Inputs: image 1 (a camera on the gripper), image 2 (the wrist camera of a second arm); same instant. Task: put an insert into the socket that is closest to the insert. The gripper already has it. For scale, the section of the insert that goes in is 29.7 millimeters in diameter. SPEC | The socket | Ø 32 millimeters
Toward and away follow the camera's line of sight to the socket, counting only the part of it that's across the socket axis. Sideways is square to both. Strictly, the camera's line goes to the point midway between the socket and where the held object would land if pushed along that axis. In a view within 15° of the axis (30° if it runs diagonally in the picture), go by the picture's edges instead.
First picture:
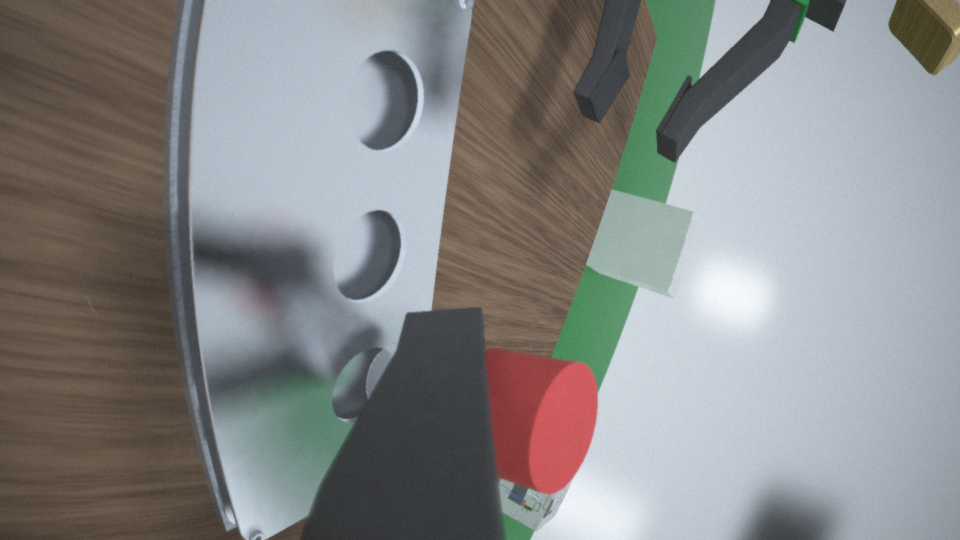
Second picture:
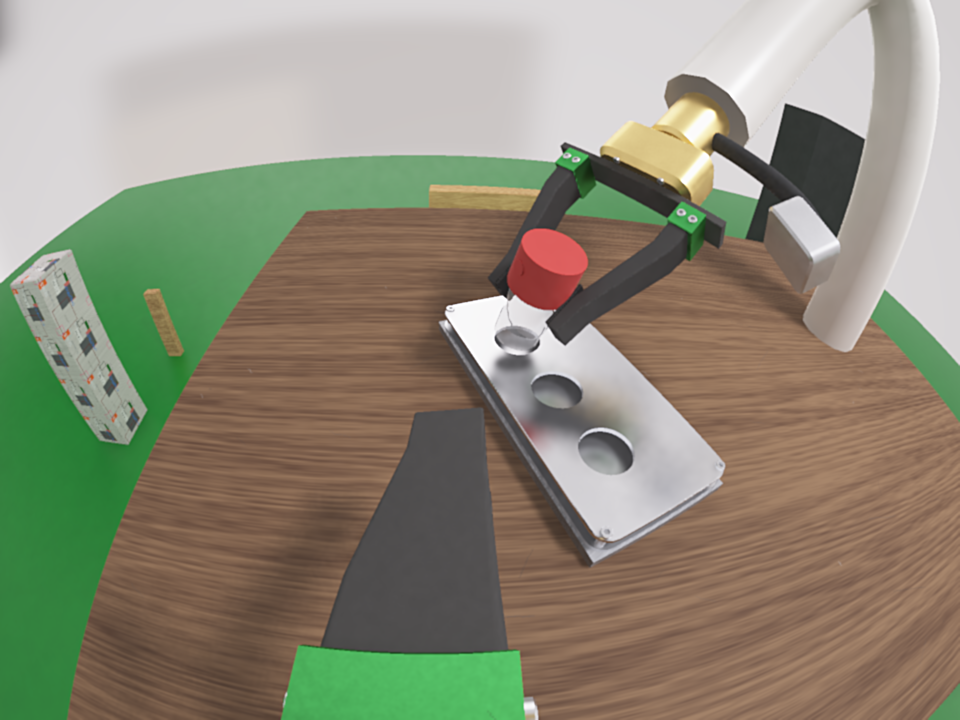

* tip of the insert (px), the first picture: [397, 380]
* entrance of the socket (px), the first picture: [365, 386]
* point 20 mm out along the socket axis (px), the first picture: [402, 411]
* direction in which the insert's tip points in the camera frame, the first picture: [-0.77, -0.04, 0.64]
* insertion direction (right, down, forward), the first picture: [-0.80, -0.30, 0.52]
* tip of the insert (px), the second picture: [516, 333]
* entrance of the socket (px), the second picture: [517, 339]
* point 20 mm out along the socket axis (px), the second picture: [520, 314]
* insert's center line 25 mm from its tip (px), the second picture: [528, 307]
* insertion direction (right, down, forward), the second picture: [-0.06, 0.76, 0.65]
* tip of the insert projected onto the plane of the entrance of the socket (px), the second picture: [514, 346]
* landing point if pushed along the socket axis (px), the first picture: [376, 367]
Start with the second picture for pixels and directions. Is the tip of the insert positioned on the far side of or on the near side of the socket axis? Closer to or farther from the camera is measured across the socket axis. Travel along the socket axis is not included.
near side
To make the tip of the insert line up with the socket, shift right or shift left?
right
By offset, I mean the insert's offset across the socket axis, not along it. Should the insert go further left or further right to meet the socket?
right
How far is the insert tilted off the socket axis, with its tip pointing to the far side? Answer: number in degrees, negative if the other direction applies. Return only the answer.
11
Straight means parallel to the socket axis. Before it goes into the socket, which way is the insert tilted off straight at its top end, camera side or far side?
Camera side
